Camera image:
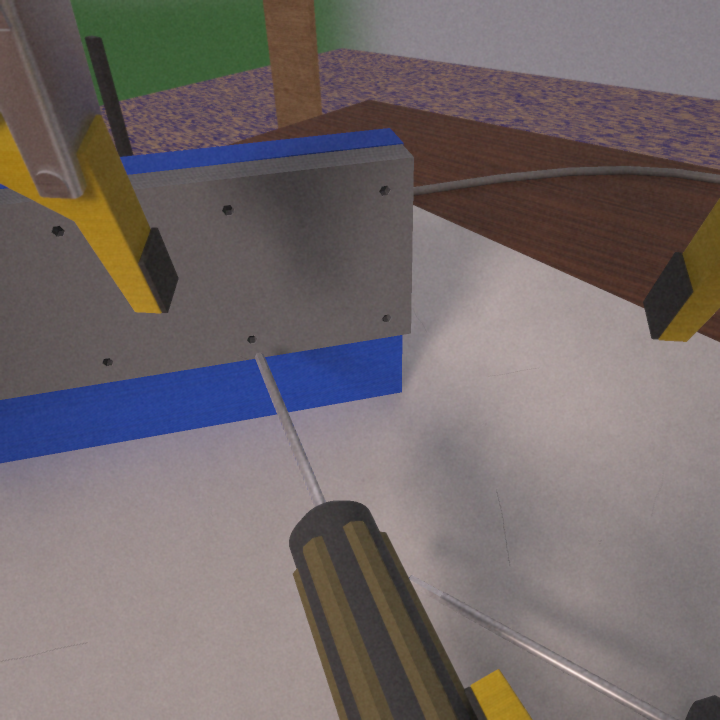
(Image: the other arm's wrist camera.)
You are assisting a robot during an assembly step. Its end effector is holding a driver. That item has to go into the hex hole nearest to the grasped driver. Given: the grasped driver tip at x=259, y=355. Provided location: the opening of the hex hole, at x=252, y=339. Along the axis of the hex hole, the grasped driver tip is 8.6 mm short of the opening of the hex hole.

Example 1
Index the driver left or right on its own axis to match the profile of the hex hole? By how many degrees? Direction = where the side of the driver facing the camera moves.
Unclear from this view: somewhere between 5° left and 26° right. A closer look or another angle would help.

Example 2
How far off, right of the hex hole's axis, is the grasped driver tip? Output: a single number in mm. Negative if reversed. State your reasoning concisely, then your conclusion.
Leading end at x=259, y=355, hex hole at x=252, y=339
Gap along the axis ≈ 8.6 mm
Pushed straight in, it lands at x=257, y=341
Its miss has a component of 4.7 px right
Scale that way ≈ 3.0 px/mm
Offset = 4.7 / 3.0 = 1.6 mm
Answer: 1.6

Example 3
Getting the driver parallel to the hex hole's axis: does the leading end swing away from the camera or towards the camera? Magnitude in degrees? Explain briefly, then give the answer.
If it were straight, the driver would be seen about 36° from end-on
It's seen about 36° from end-on
Its rear end leans 36 - 36 = 0°
Answer: 0°

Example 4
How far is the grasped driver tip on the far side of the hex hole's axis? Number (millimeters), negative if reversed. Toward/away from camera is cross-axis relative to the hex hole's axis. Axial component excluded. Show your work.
Leading end at x=259, y=355, hex hole at x=252, y=339
Gap along the axis ≈ 8.6 mm
Pushed straight in, it lands at x=257, y=341
Its miss has a component of 2.0 px away from the camera
Scale that way ≈ 2.44 px/mm
Offset = 2.0 / 2.44 = 0.8 mm
Answer: 0.8

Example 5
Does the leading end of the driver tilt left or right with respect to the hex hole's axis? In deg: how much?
8° left

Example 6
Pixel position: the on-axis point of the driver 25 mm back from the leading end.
x=278, y=402

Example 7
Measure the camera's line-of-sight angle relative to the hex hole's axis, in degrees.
34
